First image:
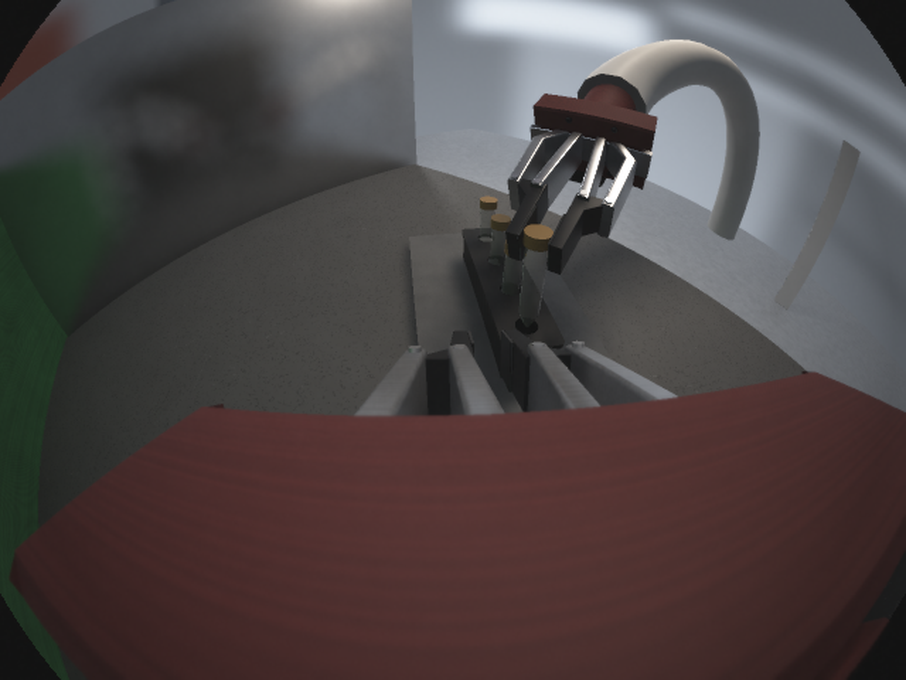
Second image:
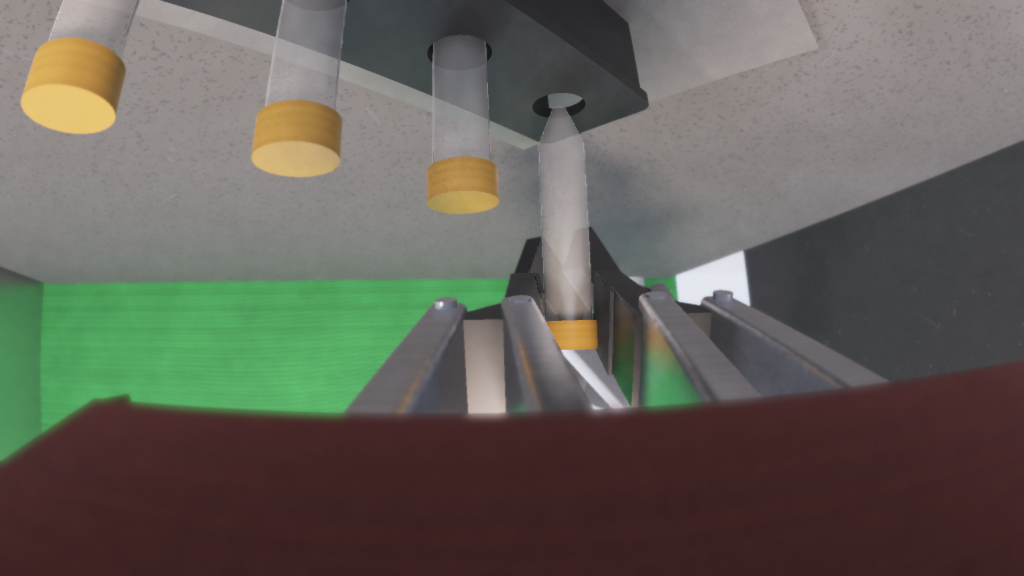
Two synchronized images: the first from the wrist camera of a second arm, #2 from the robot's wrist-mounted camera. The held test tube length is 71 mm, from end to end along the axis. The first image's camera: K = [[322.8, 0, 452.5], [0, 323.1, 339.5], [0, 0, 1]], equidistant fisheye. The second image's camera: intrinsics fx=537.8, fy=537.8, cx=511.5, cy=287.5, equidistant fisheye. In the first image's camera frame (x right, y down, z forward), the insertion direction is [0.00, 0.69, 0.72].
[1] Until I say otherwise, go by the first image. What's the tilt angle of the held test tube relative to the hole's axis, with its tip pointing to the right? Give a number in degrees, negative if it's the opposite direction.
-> 3
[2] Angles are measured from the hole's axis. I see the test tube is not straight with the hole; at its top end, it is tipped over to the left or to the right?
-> It is tipped to the left.
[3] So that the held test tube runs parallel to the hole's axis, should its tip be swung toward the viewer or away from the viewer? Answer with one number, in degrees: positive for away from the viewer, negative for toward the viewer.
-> -4
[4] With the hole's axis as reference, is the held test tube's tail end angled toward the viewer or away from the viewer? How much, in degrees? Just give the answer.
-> toward, 4°
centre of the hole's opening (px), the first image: [526, 325]
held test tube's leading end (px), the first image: [526, 325]
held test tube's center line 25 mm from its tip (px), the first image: [530, 296]
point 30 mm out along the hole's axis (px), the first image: [534, 289]
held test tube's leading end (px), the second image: [559, 106]
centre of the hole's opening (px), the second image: [558, 106]
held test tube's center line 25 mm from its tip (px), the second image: [563, 186]
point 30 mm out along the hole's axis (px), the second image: [567, 200]
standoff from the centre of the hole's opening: 0.3 mm
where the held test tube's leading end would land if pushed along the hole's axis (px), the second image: [558, 105]
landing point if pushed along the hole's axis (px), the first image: [526, 325]
